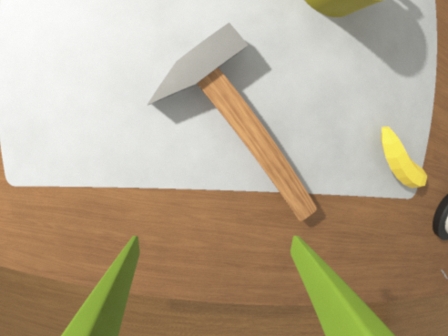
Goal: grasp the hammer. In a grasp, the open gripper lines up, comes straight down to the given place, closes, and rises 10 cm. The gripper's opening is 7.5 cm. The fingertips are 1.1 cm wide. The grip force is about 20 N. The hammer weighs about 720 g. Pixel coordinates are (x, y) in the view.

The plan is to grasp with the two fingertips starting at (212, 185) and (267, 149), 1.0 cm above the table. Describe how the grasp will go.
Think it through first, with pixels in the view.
Way in: a finger hits the hammer at (271, 155).
Answer: A finger hits the hammer on the way in.
